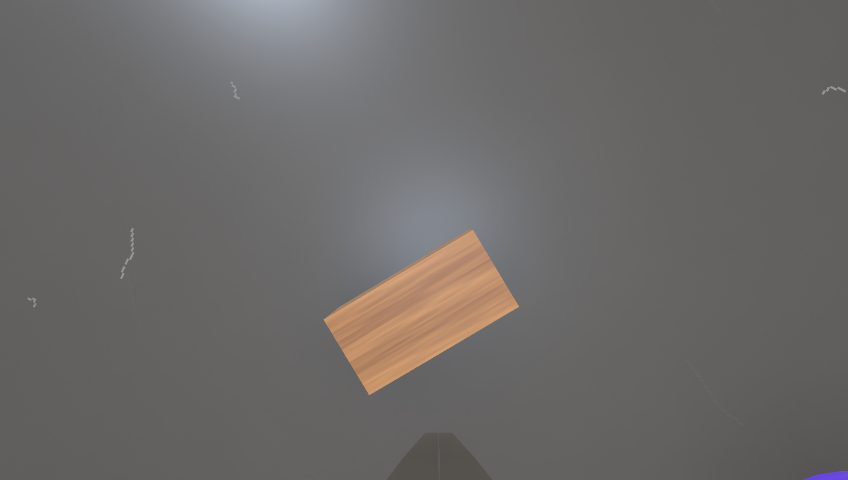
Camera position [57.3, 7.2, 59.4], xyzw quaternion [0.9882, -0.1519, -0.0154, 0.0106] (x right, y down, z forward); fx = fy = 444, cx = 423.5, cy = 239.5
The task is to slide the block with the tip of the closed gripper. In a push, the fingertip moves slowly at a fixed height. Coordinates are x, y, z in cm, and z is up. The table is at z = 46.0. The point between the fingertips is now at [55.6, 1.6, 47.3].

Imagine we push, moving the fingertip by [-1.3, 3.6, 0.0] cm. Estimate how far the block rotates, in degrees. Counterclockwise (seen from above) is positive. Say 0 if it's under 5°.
-35
